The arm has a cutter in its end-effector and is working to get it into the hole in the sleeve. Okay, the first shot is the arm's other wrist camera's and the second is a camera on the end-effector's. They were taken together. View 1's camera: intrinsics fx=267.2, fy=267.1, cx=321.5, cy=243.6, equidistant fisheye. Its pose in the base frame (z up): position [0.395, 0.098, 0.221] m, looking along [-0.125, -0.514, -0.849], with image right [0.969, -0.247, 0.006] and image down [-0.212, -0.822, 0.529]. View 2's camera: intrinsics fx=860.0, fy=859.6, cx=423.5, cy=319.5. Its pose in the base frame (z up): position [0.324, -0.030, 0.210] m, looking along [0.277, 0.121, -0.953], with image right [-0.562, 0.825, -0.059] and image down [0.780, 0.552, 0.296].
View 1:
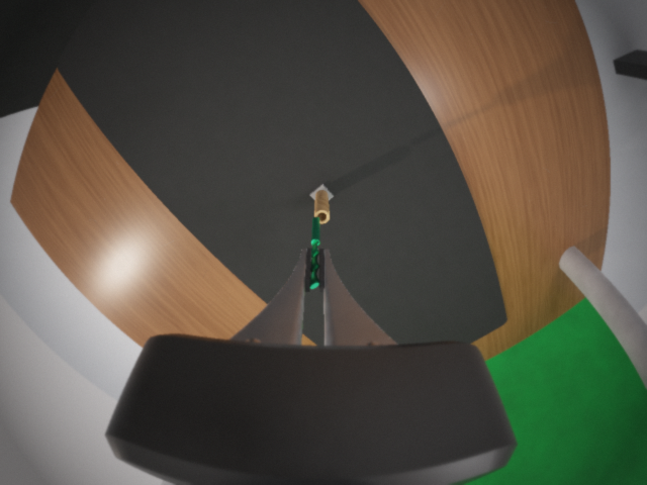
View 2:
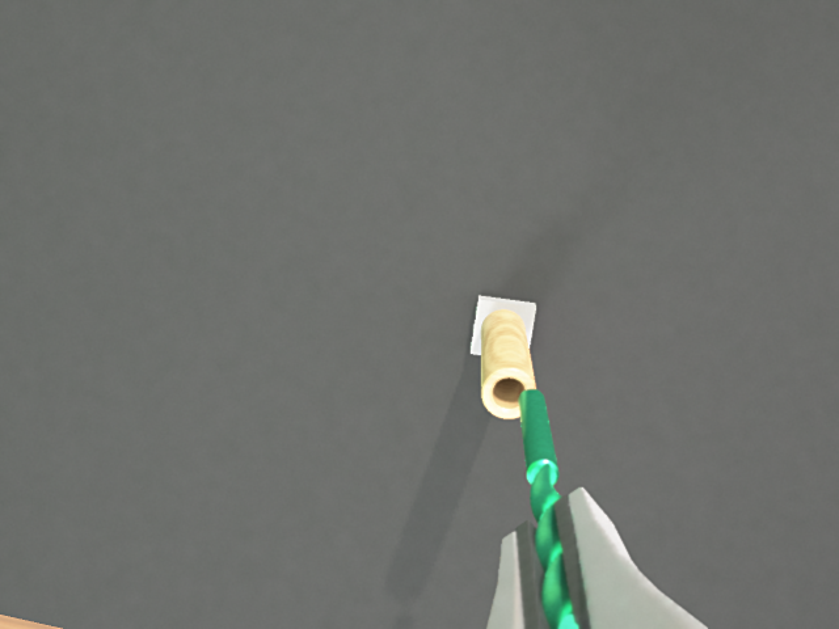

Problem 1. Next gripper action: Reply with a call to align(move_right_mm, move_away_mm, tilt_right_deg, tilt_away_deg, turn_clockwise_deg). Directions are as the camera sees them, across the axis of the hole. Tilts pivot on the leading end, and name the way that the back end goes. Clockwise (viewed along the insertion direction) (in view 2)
align(-4.3, 1.0, 0, 0, 0)
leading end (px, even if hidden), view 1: (316, 219)
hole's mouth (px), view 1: (322, 217)
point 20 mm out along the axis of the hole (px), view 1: (322, 230)
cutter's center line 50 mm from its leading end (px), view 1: (315, 260)
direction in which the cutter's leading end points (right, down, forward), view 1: [-0.01, -0.53, 0.85]
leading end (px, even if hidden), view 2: (531, 399)
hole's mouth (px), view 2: (509, 394)
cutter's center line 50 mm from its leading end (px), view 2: (552, 536)
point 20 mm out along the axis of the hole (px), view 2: (512, 435)
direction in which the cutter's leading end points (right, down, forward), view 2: [0.06, -0.30, 0.95]
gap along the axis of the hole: 7 mm
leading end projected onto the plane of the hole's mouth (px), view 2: (529, 387)
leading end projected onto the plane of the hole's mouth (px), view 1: (316, 215)
